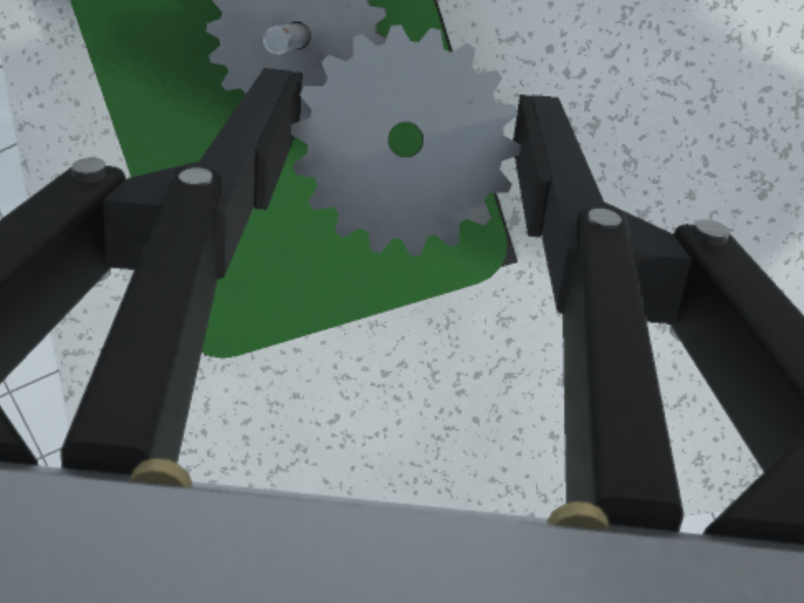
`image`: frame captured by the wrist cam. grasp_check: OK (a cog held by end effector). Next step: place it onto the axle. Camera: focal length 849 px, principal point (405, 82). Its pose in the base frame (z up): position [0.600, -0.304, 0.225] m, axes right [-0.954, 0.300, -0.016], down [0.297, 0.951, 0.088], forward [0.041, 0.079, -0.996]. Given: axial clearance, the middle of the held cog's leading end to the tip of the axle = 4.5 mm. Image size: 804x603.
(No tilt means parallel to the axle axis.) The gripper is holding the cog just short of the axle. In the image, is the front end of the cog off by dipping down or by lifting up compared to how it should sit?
down

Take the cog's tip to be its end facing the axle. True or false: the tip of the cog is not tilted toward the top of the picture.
True

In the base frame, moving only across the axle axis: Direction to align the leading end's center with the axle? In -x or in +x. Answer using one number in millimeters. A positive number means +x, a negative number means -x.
19

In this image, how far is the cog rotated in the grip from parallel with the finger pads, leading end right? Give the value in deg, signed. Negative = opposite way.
-1

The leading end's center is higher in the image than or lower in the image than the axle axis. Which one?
lower

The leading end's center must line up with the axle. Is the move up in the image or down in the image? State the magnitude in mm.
up, 19 mm

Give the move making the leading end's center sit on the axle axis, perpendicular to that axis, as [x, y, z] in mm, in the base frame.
[19.0, -26.4, 0.0]

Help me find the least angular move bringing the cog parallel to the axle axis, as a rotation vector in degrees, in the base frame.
[-8, 4, 0]

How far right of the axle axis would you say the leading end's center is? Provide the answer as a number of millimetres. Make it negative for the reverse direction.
26

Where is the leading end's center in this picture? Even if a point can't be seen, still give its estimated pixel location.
(405, 139)

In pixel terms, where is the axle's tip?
(277, 40)

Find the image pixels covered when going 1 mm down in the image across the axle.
5.0

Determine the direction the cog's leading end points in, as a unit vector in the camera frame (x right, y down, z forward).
[-0.01, 0.06, 1.00]

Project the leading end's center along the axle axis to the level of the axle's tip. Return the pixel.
(405, 135)
